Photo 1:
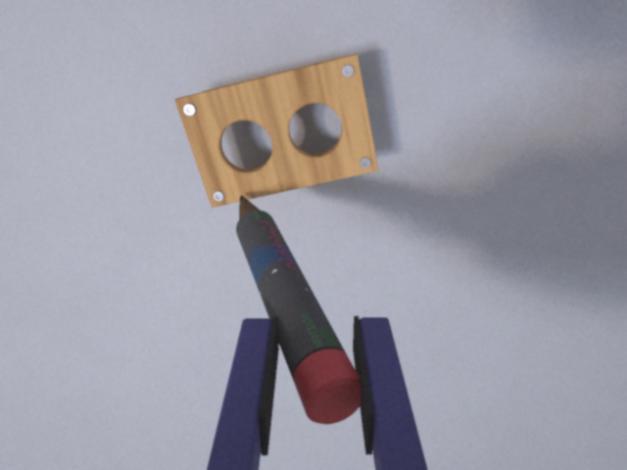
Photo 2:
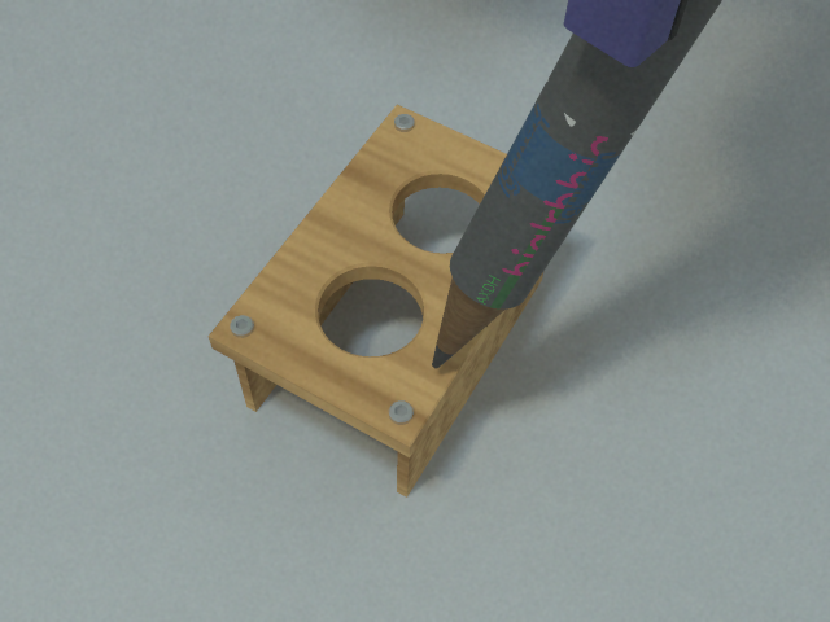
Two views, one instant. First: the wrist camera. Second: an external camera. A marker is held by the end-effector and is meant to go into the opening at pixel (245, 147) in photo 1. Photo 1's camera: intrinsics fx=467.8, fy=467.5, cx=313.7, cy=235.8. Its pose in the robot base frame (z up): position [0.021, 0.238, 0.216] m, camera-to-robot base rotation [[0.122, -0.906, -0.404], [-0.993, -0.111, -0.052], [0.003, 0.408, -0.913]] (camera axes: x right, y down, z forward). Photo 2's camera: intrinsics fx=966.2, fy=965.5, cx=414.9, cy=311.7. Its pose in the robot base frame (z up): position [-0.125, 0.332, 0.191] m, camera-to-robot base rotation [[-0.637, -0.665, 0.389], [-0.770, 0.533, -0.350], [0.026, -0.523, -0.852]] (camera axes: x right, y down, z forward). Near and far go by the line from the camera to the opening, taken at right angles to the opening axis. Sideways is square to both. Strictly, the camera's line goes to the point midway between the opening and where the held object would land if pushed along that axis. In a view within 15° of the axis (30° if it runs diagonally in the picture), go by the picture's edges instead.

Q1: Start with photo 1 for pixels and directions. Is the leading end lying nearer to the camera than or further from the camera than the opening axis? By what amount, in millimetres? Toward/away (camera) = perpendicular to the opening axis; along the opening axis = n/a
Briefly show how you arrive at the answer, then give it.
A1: Photo 1: leading end at (241, 197), opening at (245, 147)
Photo 2: leading end at (435, 365), opening at (371, 308)
Let g be the gap along the axis, d the offset away from photo 1's camera, and s the offset to the right in photo 1
s ≈ 7.9 mm
In photo 1 it looks 21.0 mm out along the axis: 0.27 g + 0.96 d - 0.06 s = 21.0
In photo 2 it looks -12.5 mm out along the axis: 0.53 g - 0.82 d + 0.24 s = -12.5
Solving: g = 5.2 mm, d = 20.9 mm
Final answer: 20.9 mm further

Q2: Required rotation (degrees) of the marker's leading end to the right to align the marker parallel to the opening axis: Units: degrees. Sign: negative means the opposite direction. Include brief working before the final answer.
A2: Leading end at (241, 197)
50 mm back along its center line: (267, 252)
If it were straight, that would be at (222, 241)
The difference has a component of 45.3 px to the right
At about 2.68 px/mm, that's 45.3 / 2.68 = 16.9 mm
Its rear end leans asin(16.9 / 50) = 20° that way, so its leading end points to the left
Final answer: +20

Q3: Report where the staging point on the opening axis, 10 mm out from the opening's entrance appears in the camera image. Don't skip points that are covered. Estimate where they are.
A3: (242, 152)

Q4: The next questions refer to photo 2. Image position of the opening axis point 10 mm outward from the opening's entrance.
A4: (370, 284)

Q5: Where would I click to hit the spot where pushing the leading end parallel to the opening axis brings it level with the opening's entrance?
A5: (434, 376)

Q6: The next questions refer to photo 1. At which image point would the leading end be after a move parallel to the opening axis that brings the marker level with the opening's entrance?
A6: (242, 193)
